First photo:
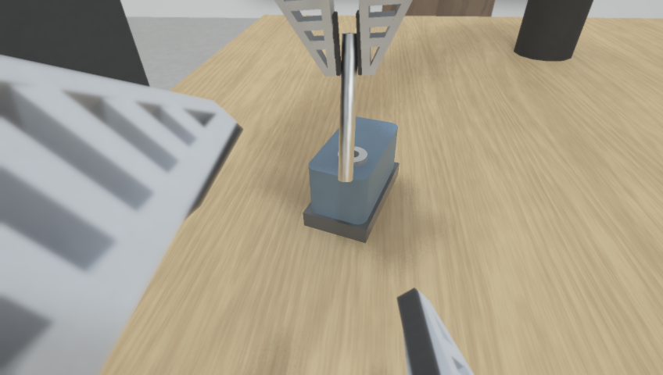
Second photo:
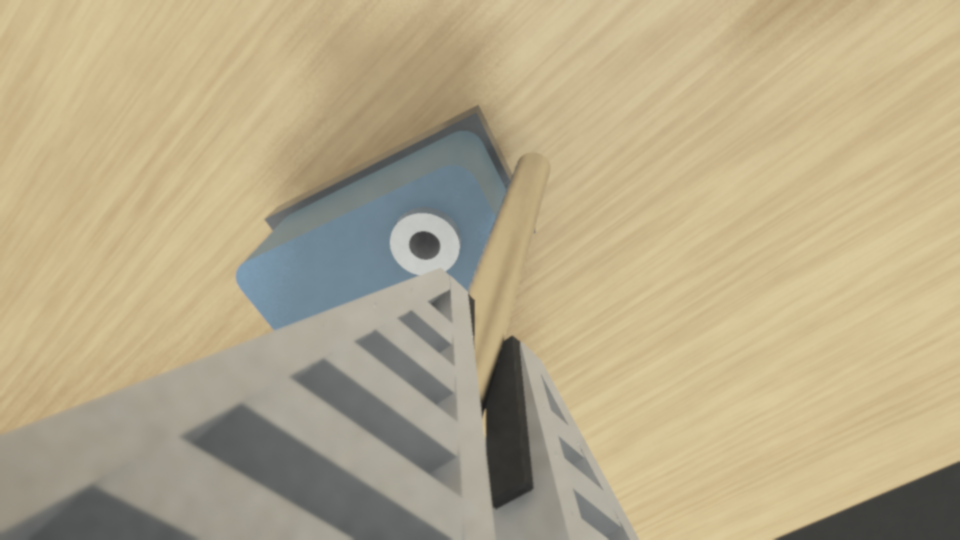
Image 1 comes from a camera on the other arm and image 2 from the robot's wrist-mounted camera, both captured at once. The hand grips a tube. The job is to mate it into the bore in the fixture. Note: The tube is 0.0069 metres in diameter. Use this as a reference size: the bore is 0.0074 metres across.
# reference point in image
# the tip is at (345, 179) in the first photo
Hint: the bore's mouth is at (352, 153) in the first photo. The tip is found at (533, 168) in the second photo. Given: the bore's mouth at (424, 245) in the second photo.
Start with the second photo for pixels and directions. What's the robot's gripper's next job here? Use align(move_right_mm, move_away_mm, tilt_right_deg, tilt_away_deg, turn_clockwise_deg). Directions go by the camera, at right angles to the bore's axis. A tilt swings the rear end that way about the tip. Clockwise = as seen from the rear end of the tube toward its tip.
align(-20.5, 23.7, 9, -11, 0)
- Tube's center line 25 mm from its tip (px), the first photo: (347, 126)
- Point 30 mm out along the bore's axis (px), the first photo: (353, 101)
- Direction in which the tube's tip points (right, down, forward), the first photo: [-0.02, 0.92, 0.40]
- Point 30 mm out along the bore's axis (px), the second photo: (400, 318)
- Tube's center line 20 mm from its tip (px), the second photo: (515, 221)
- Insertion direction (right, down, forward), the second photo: [0.05, -0.48, 0.88]
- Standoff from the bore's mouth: 5.7 mm
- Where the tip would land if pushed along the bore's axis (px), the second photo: (532, 159)
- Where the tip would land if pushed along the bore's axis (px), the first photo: (345, 189)
